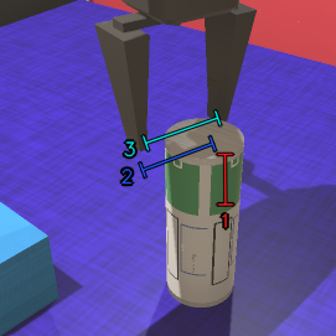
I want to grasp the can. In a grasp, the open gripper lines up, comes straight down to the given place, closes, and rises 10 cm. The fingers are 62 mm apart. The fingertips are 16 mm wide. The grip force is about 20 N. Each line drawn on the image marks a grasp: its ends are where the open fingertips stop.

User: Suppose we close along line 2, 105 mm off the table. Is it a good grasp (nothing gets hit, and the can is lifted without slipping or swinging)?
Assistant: No.
